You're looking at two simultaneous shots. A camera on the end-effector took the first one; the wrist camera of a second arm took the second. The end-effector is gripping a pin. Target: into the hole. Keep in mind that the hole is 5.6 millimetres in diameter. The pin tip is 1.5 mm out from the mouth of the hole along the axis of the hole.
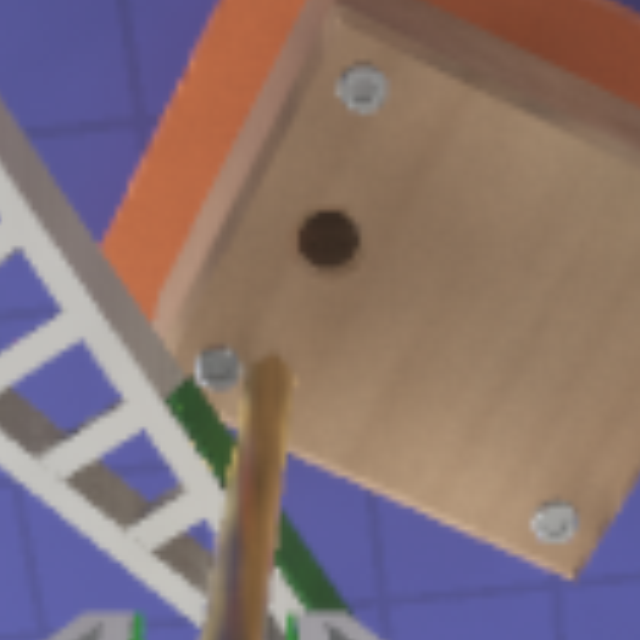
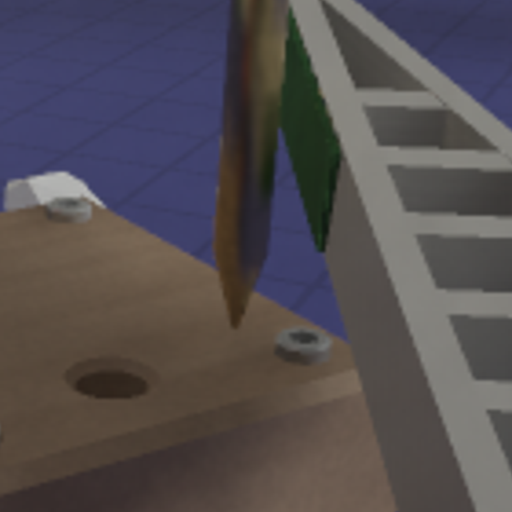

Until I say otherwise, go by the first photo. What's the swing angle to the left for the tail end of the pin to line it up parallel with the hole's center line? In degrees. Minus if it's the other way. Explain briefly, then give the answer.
Leading end at (273, 356)
50 mm back along its center line: (237, 607)
If it were straight, that would be at (268, 606)
The difference has a component of 31.6 px to the left
At about 14.64 px/mm, that's 31.6 / 14.64 = 2.2 mm
Its tail end leans asin(2.2 / 50) = 3° that way, so its leading end points to the right
Final answer: -3
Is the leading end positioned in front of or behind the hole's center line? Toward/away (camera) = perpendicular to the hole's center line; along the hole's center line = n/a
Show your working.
The first photo: leading end at (273, 356), hole at (328, 242)
The second photo: leading end at (234, 326), hole at (111, 377)
Let g be the gap along the axis, d the offset away from the first photo's camera, and s the offset to the right in the first photo
s ≈ -5.2 mm
In the first photo it looks 10.2 mm out along the axis: 0.29 g + 0.96 d + 0.05 s = 10.2
In the second photo it looks 4.2 mm out along the axis: 0.9 g + 0.38 d + 0.22 s = 4.2
Solving: g = 1.5 mm, d = 10.4 mm
Final answer: Behind
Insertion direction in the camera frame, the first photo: [0.02, -0.36, 0.93]
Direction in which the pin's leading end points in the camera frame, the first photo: [0.06, -0.37, 0.93]
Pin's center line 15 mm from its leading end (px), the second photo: (248, 148)
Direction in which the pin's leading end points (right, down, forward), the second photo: [-0.02, 0.95, 0.31]
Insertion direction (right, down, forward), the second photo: [0.02, 0.96, 0.29]
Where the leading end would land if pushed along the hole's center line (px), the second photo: (234, 344)
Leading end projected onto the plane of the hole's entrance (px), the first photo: (273, 350)
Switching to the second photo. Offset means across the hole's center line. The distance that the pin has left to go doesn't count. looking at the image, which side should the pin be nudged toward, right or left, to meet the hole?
left
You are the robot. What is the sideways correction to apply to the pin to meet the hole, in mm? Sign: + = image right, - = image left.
-9.4 mm
